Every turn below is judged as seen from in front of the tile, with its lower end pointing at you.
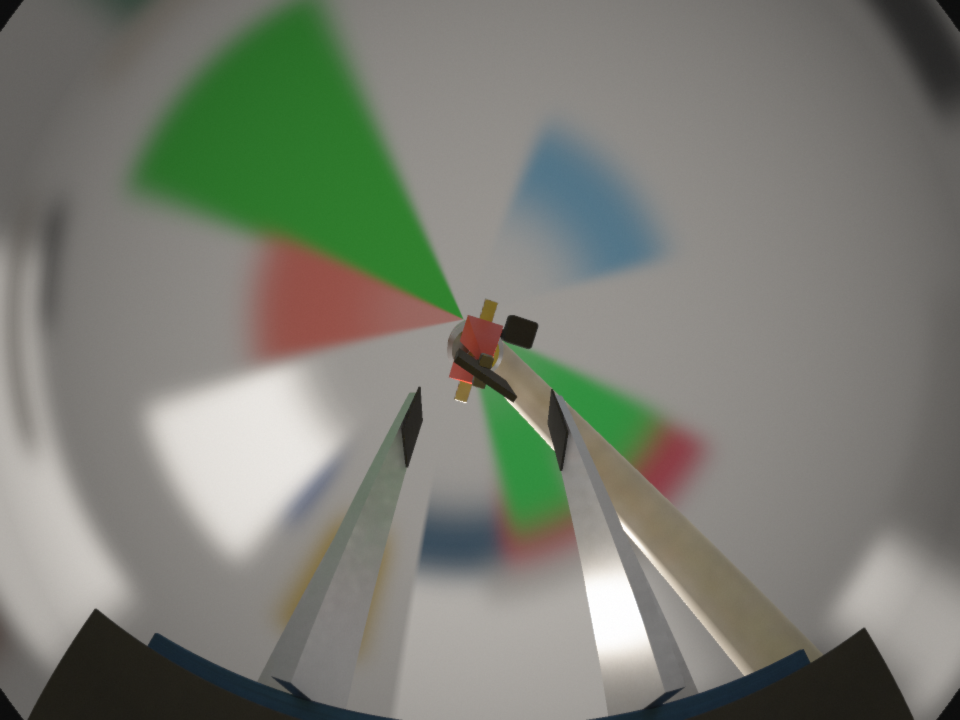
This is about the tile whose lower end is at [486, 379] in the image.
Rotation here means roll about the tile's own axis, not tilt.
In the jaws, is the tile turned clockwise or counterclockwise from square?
Clockwise
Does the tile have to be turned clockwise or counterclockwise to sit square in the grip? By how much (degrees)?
Counterclockwise, 18°
